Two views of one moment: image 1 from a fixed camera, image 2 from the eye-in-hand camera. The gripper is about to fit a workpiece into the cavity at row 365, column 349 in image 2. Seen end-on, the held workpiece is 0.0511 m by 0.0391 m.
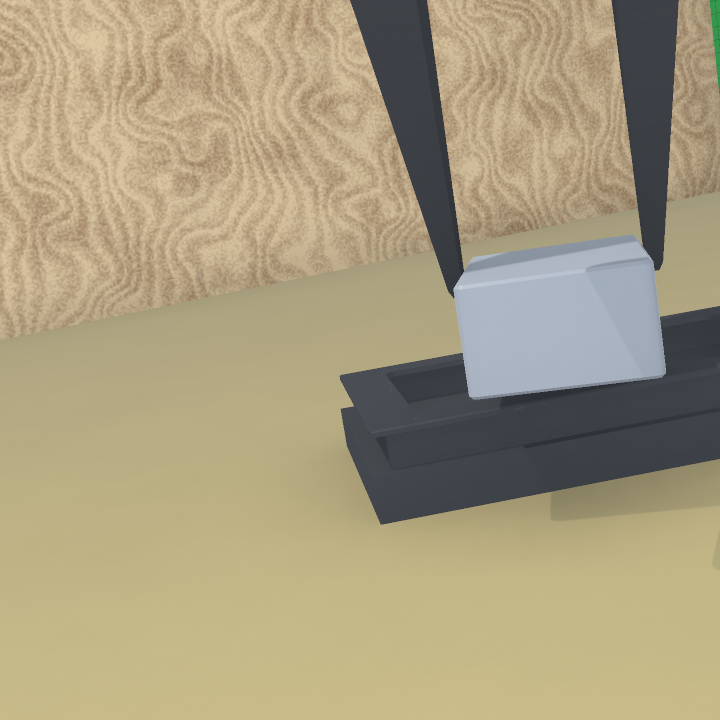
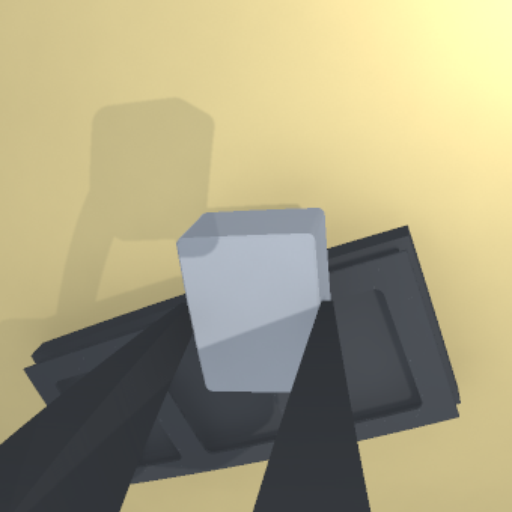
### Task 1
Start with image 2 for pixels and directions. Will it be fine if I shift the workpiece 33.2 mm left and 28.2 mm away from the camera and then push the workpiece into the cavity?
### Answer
No. That move goes the wrong way. Twist the workpiece 16° counterclockwise, as seen from its tail end. Shift the workpiece 33.2 mm right and 28.2 mm away from the camera. Then guide it straight in.

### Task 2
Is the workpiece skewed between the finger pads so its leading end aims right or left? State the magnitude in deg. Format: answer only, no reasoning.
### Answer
0°

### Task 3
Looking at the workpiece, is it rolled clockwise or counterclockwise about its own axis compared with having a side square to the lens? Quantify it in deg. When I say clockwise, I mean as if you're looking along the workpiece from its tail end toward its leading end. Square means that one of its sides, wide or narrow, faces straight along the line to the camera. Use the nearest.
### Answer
Counterclockwise, 29°
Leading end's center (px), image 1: [565, 363]
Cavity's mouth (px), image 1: [476, 376]
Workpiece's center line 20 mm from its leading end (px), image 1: [553, 273]
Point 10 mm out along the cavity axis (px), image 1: [471, 338]
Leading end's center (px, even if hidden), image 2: [269, 285]
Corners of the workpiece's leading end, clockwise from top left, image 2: [203, 214], [322, 209], [332, 350], [226, 350]
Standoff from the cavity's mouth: 8.5 mm
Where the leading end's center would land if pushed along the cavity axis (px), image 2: [274, 274]
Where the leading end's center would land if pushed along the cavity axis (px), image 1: [570, 400]

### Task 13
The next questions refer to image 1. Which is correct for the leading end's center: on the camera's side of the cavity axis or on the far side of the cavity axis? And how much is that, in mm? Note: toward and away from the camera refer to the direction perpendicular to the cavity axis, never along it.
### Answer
Camera's side, 38.2 mm

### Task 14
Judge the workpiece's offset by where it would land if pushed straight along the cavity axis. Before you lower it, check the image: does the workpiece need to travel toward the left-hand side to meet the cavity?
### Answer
Yes
